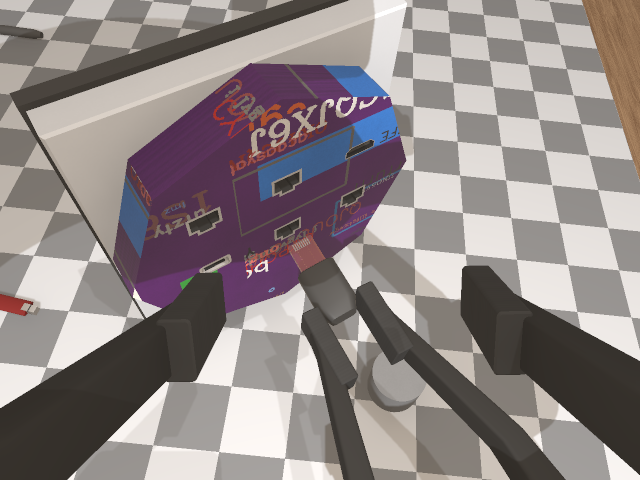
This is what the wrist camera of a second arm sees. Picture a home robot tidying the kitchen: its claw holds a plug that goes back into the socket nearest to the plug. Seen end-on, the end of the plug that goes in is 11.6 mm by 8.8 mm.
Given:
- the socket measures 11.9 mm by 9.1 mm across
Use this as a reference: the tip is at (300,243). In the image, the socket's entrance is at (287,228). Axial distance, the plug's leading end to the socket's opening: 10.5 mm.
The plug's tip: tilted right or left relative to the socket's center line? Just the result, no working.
Right
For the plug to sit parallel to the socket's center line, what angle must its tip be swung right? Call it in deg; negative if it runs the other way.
-5
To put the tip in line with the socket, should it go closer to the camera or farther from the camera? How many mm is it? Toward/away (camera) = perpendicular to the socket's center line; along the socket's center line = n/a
Farther, 1 mm
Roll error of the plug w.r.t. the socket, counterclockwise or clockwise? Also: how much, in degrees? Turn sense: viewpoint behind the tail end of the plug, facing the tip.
Counterclockwise, 12 deg
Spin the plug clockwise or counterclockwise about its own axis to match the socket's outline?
Clockwise
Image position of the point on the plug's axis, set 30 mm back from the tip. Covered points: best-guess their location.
(332,298)
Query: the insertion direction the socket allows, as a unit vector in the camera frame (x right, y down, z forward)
[-0.56, -0.72, 0.42]
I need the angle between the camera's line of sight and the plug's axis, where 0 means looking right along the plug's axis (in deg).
64 deg
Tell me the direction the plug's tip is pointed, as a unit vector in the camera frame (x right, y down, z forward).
[-0.49, -0.77, 0.41]
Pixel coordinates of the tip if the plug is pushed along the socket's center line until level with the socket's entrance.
(287,227)
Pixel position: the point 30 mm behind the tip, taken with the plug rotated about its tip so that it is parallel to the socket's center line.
(337,294)
